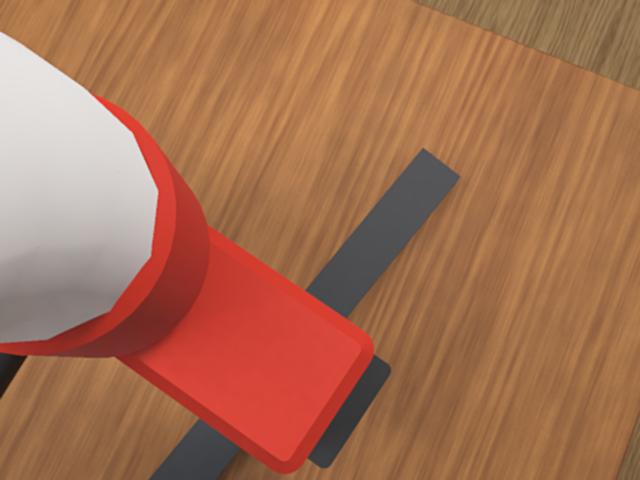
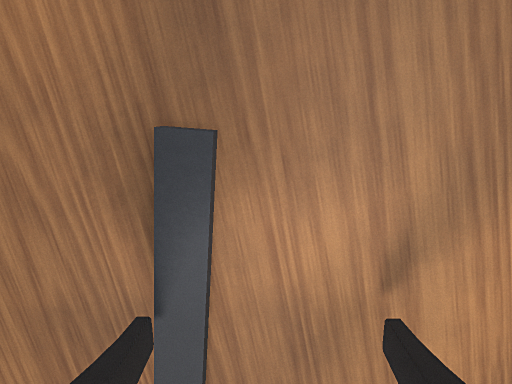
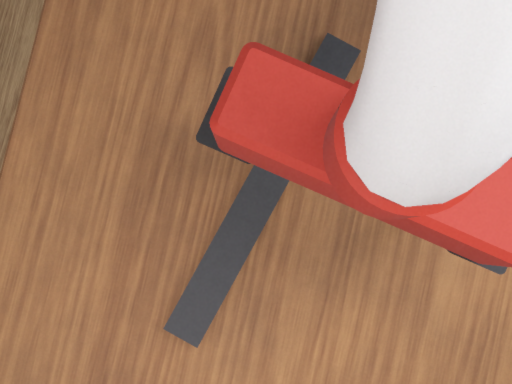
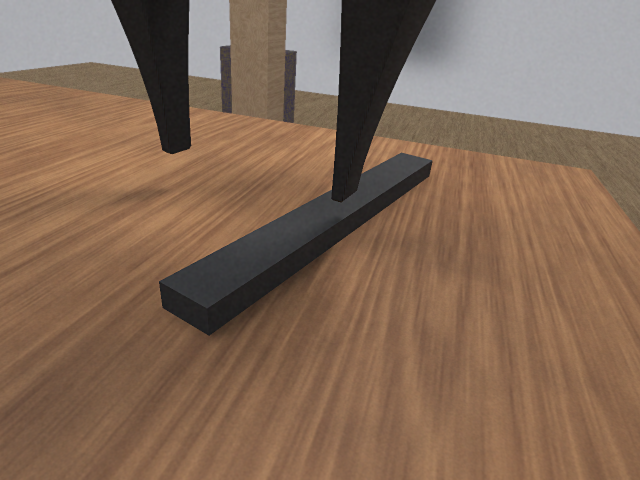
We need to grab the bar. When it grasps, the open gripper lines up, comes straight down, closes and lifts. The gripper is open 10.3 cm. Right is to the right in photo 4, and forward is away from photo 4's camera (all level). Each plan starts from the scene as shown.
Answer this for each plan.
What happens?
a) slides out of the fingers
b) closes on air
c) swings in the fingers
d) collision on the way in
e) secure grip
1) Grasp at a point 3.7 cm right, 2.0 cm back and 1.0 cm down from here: b
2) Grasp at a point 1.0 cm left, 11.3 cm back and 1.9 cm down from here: b
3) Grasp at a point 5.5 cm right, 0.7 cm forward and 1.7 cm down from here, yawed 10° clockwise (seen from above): e
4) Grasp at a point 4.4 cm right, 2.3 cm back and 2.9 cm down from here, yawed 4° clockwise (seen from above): d
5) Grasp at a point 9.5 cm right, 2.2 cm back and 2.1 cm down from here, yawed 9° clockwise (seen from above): d
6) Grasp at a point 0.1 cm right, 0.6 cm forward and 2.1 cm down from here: d
